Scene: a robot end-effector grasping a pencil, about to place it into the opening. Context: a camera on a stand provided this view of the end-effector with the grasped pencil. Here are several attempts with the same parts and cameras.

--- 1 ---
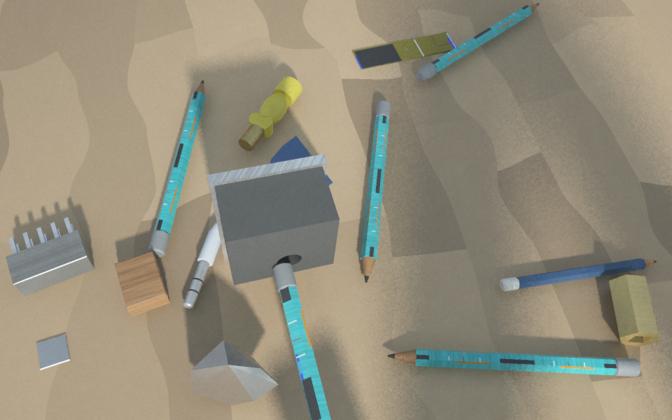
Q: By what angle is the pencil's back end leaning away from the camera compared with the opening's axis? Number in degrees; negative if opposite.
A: +1
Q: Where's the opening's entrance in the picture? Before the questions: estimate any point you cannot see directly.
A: (289, 261)
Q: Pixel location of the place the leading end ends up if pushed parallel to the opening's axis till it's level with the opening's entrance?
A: (281, 264)

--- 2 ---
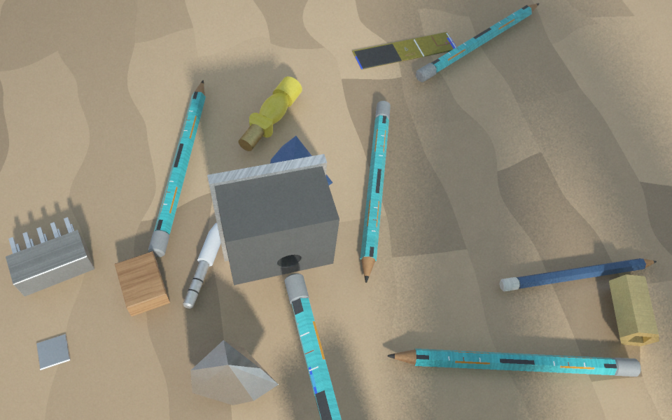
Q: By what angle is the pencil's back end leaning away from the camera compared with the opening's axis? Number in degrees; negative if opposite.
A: 0
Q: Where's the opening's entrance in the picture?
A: (289, 261)
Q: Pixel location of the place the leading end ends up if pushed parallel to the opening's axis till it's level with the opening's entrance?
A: (289, 261)

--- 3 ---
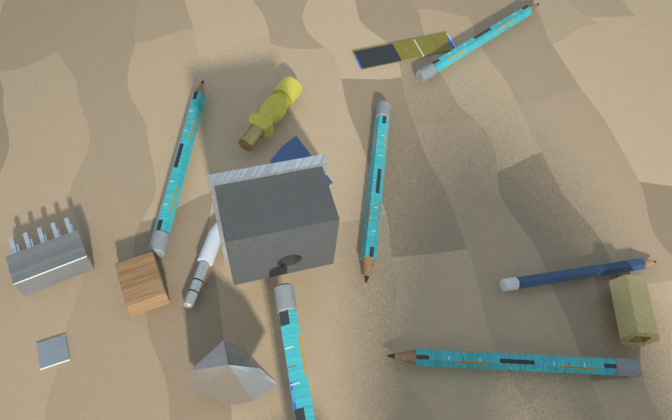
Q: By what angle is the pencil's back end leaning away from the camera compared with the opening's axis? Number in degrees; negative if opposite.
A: +4
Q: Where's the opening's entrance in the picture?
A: (289, 261)
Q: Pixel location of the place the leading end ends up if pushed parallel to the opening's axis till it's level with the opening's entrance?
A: (277, 263)

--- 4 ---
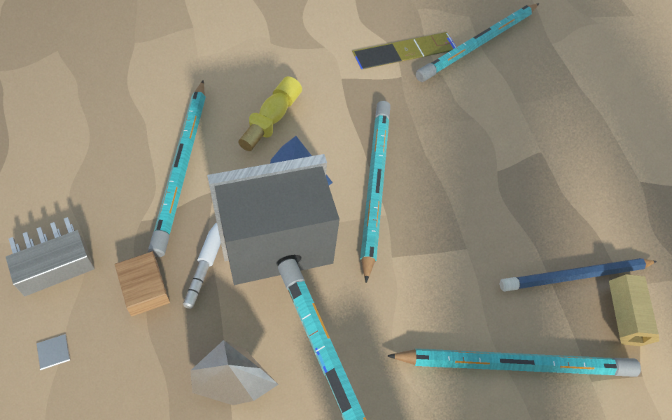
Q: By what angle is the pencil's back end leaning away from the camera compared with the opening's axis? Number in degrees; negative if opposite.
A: +1
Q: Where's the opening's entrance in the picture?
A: (289, 261)
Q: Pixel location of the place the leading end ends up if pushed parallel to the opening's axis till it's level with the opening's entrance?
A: (285, 259)

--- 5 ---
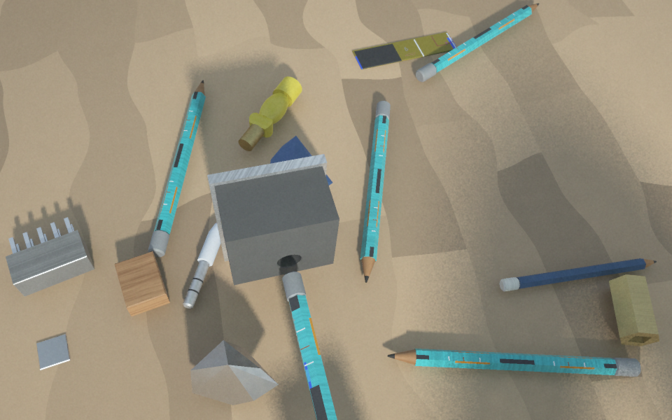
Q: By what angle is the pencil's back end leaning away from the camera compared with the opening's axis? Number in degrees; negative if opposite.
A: -4
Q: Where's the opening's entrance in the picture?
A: (289, 261)
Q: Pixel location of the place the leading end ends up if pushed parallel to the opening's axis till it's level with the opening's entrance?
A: (288, 263)

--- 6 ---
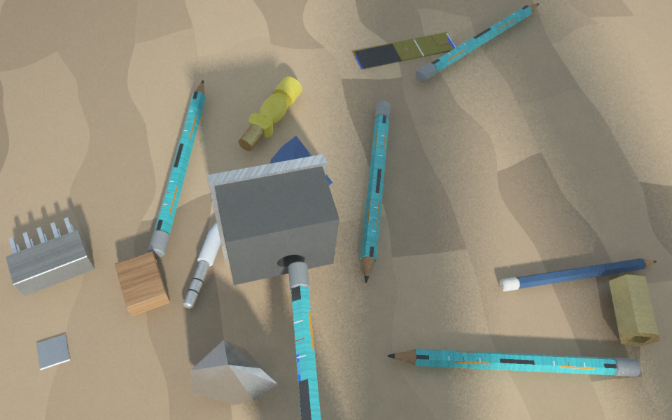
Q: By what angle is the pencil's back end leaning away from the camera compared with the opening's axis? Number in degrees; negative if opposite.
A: -2
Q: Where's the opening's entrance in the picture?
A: (289, 261)
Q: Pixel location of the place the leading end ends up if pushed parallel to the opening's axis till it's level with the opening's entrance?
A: (295, 258)

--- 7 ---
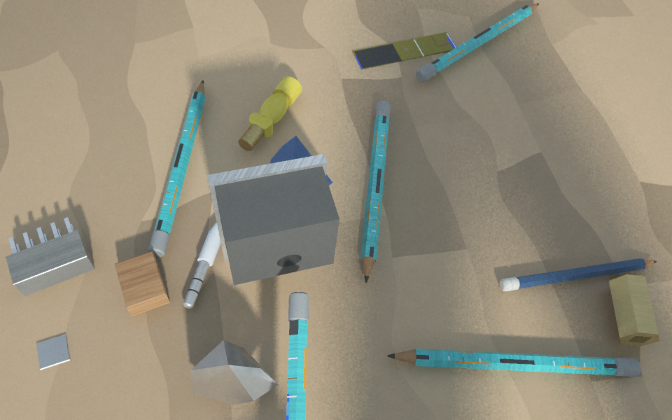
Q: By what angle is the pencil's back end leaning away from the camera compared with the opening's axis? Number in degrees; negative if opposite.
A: +5
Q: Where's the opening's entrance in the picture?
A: (289, 261)
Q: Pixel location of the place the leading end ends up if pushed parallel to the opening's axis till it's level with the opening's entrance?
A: (289, 257)

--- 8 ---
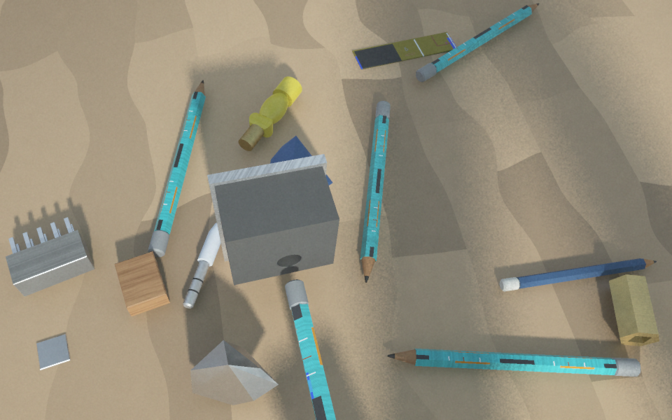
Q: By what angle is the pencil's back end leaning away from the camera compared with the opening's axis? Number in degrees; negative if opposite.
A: -1
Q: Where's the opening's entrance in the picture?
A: (289, 261)
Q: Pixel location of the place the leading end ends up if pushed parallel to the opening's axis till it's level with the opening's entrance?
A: (289, 265)
